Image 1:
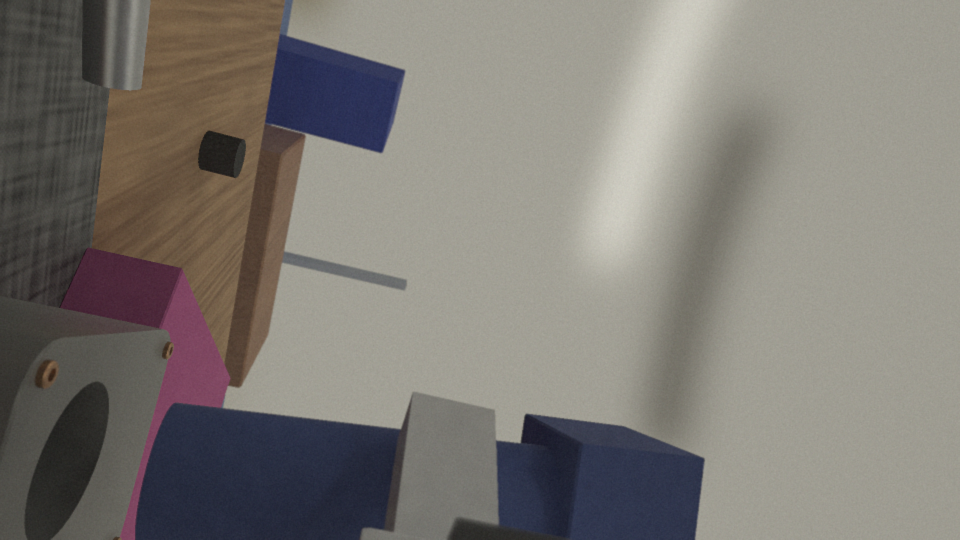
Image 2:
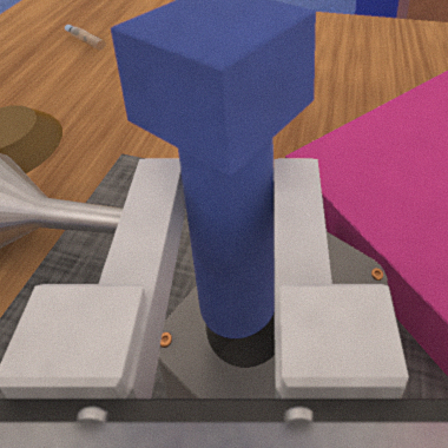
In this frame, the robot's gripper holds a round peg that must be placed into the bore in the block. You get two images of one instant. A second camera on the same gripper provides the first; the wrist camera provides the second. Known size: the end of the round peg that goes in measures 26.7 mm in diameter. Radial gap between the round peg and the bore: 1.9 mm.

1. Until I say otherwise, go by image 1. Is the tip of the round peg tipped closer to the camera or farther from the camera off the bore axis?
Closer
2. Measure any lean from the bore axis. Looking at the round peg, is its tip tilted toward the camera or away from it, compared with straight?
toward
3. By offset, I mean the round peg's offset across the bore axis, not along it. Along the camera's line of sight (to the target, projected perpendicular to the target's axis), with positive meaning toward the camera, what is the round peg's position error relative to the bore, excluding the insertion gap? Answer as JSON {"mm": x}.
{"mm": 3}
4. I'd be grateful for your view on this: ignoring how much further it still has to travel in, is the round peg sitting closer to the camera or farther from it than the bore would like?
closer
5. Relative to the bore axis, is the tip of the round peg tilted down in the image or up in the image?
Down
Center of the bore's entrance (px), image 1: x=71, y=460
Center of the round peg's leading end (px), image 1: x=159, y=472
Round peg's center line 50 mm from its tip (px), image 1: x=415, y=496
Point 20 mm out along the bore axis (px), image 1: x=179, y=478
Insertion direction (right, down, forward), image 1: [-0.96, -0.23, -0.17]
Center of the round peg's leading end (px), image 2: x=238, y=297
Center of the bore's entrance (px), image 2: x=247, y=319
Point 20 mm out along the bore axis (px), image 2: x=245, y=287
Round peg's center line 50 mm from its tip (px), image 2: x=229, y=187
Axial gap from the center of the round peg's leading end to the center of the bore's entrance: 17 mm
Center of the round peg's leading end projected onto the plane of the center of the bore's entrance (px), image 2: x=240, y=323
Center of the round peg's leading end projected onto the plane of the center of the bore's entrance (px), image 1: x=66, y=457
